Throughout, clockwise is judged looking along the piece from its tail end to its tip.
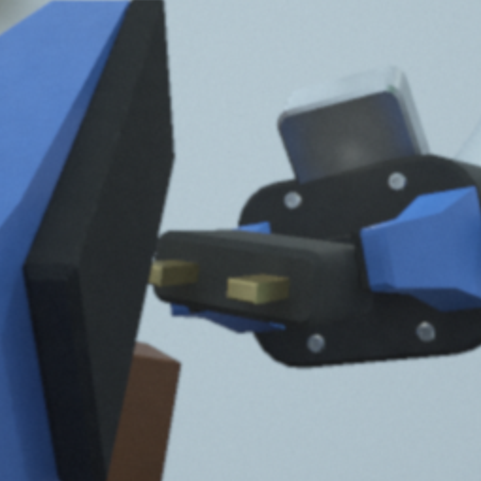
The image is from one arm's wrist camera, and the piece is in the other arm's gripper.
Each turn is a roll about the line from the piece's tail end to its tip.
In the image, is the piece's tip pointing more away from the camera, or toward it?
Toward
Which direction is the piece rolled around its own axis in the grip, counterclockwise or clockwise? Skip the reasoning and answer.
Counterclockwise
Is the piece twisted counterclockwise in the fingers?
Yes
